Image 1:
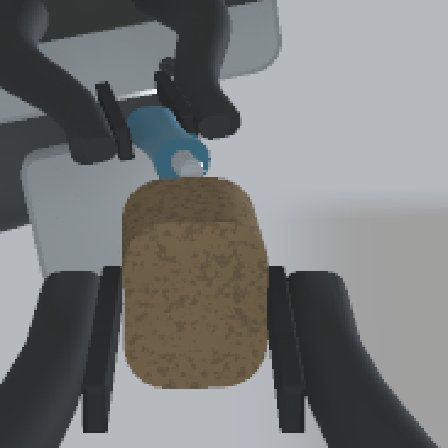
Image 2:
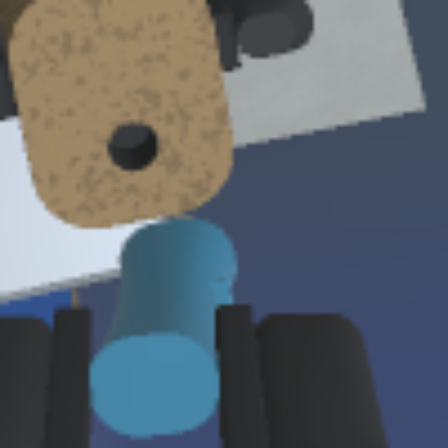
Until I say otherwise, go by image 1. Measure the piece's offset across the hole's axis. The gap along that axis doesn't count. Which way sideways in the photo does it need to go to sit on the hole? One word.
left
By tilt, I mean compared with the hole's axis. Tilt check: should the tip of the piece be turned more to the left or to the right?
left
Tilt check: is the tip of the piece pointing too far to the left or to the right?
right
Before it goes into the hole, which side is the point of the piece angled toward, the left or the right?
It's angled toward the right.
